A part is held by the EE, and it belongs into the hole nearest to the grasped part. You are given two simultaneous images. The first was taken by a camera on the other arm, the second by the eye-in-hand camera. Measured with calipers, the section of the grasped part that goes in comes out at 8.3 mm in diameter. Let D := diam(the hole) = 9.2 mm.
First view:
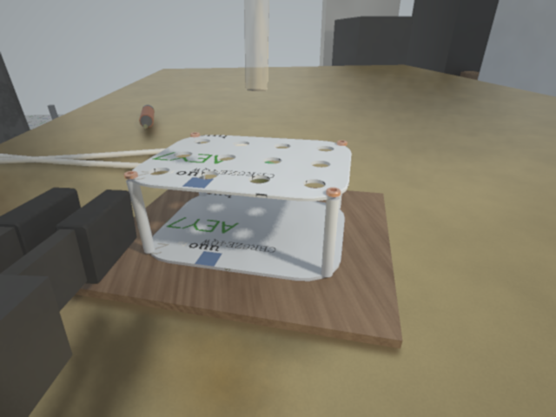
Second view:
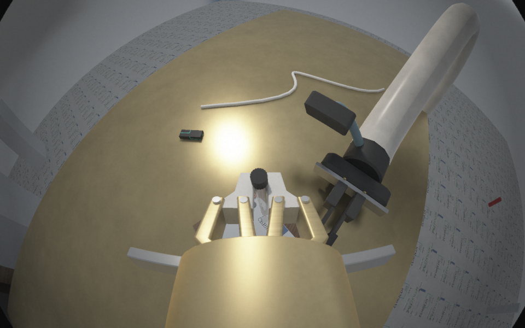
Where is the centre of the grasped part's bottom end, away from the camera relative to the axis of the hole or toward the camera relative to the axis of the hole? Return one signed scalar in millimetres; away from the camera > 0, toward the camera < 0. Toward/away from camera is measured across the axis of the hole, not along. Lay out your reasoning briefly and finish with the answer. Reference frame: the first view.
Lower end at (256,90), hole at (259,179)
Gap along the axis ≈ 35.4 mm
Pushed straight in, it lands at (259,179)
Its miss has a component of 0.1 px toward the camera
Scale that way ≈ 0.93 px/mm
Offset = 0.1 / 0.93 = 0.1 mm
Final answer: -0.1
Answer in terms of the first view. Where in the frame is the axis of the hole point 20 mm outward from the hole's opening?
(257,131)
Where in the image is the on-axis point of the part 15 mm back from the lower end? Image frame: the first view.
(256,43)
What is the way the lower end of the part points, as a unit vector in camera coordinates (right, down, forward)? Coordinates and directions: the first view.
[-0.04, 0.89, 0.46]
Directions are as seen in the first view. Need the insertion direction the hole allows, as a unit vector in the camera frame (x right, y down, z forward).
[0.01, 0.87, 0.49]
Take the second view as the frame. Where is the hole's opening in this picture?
(264,219)
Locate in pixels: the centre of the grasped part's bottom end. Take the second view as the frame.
(265,211)
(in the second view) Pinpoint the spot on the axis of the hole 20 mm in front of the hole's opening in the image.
(264,215)
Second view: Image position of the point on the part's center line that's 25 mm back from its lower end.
(263,205)
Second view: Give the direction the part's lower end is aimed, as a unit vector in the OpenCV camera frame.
[0.06, 0.48, 0.88]
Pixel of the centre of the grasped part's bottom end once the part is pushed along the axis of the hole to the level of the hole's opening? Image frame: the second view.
(264,219)
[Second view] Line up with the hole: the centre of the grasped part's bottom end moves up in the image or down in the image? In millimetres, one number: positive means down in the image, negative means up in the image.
0.2
